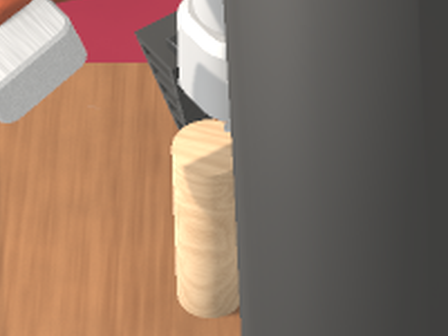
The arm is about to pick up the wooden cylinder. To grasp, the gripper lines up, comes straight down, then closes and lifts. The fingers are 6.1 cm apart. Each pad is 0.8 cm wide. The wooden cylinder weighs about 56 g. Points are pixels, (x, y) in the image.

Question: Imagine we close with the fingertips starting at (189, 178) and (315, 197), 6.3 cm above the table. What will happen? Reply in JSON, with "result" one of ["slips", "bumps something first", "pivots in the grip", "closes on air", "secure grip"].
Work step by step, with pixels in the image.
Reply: Way in: a finger hits the wooden cylinder at (184, 126).
Answer: {"result": "bumps something first"}
